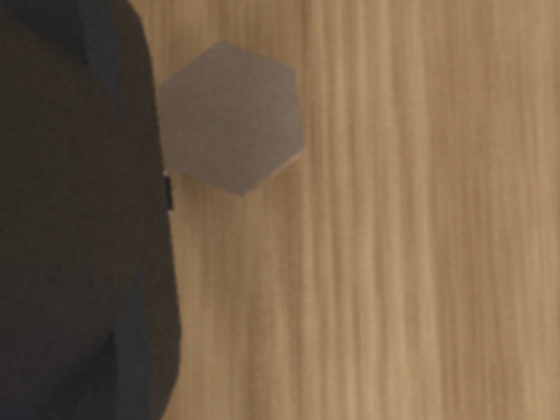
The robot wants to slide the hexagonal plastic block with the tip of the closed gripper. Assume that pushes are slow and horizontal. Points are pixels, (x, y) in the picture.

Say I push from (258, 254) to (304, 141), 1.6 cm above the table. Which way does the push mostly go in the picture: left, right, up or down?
up

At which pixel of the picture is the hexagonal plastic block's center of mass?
(238, 123)

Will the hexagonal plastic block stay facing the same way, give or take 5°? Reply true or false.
false
